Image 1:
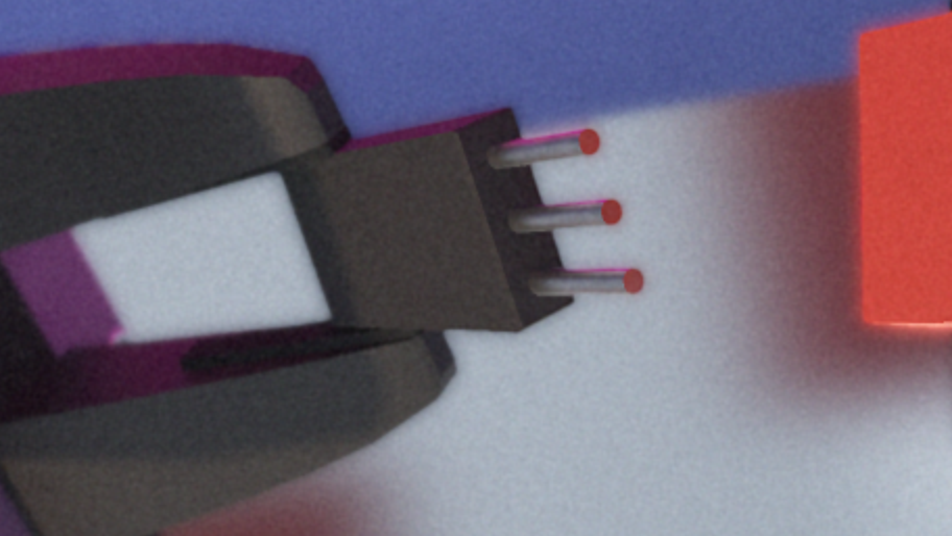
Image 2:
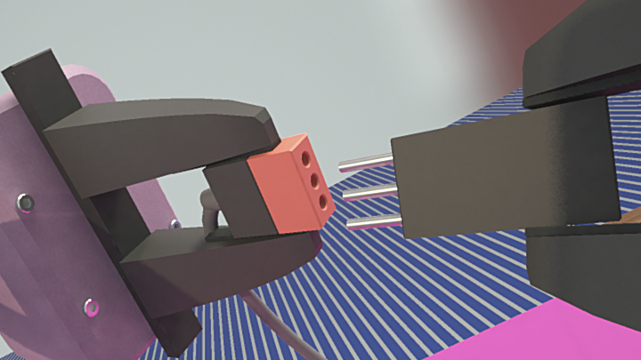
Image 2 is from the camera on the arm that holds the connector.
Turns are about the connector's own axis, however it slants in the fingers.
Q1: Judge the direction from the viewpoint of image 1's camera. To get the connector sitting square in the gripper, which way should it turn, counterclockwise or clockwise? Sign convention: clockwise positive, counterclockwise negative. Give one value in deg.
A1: -10
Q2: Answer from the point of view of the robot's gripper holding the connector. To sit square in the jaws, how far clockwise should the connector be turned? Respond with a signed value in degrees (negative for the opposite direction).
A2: 10
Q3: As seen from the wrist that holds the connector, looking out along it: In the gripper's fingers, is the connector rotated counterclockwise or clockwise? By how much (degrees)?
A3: 10° counterclockwise
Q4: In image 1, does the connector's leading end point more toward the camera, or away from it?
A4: toward
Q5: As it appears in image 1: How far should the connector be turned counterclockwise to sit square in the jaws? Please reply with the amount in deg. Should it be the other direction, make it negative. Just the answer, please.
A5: 10
